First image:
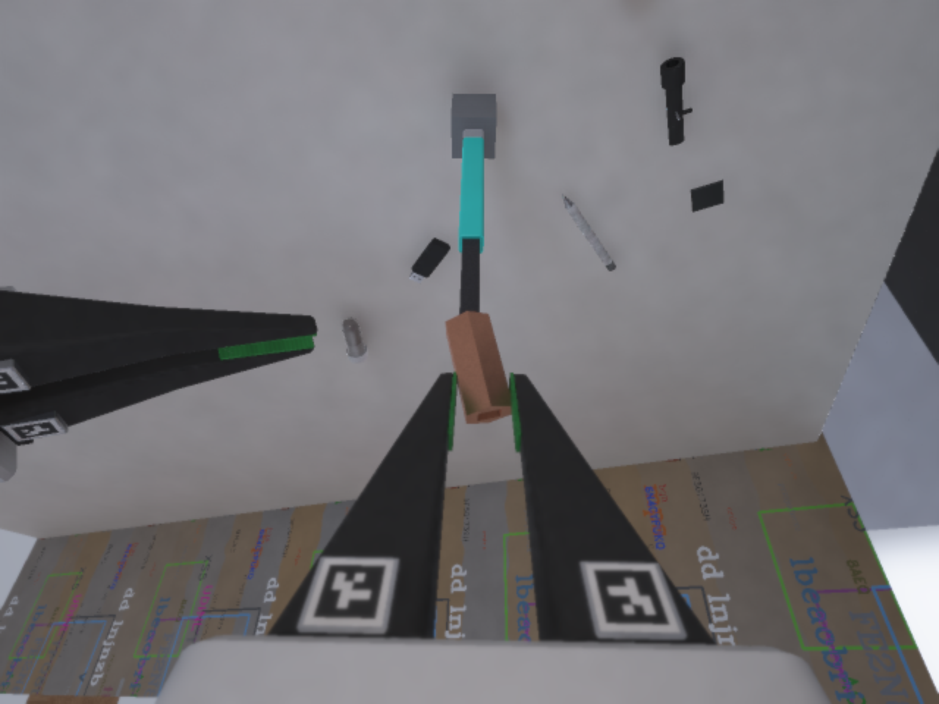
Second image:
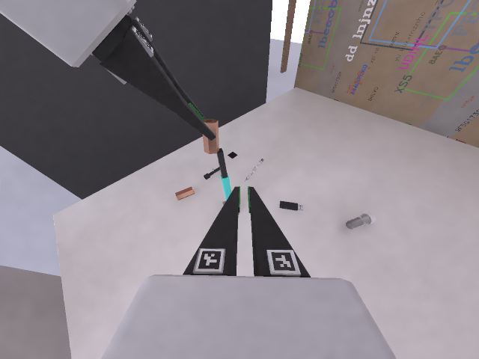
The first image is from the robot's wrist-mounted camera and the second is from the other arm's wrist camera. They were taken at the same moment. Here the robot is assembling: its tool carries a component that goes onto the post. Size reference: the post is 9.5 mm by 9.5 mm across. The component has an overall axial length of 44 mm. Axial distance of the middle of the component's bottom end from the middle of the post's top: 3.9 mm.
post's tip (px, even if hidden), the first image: (469, 331)
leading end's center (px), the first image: (466, 323)
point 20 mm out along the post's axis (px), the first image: (468, 367)
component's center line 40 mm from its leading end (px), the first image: (487, 407)
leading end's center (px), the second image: (211, 151)
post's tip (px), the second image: (219, 150)
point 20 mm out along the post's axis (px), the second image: (217, 139)
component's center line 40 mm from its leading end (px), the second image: (210, 123)
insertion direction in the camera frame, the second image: [0.06, 0.63, 0.78]
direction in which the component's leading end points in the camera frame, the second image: [-0.04, 0.82, 0.57]
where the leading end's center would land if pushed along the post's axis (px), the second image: (212, 153)
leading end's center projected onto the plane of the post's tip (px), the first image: (467, 316)
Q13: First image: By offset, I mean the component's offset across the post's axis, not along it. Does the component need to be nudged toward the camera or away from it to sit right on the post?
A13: Away from it
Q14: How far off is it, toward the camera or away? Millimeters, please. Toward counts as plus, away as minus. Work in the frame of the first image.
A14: +11 mm
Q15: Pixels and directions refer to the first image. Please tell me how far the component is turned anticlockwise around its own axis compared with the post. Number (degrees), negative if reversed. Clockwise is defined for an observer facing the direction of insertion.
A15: 0
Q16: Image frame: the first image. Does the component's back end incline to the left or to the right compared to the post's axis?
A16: right
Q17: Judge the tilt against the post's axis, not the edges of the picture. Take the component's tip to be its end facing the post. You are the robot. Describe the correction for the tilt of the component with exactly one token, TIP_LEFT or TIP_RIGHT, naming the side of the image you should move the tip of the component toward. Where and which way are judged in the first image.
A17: TIP_RIGHT
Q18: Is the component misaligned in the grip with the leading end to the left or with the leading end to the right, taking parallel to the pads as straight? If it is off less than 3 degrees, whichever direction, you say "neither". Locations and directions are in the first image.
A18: left
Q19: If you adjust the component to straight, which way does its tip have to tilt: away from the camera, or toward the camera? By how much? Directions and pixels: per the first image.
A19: Away from the camera, 11 degrees
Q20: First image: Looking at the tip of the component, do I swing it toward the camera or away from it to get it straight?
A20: Away
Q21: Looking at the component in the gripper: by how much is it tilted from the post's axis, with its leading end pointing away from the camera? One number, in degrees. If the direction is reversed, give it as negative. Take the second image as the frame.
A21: -15
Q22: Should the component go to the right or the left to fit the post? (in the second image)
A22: It should go to the right.
